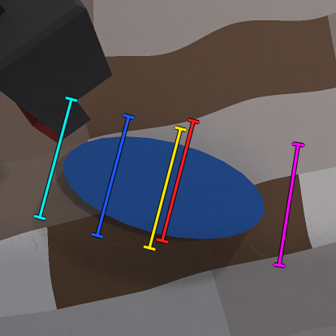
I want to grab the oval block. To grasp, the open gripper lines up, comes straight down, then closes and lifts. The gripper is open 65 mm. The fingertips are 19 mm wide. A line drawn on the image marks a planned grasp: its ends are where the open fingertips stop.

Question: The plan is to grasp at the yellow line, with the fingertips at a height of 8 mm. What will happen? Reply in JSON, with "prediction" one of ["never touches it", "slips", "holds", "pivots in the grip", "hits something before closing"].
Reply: {"prediction": "holds"}
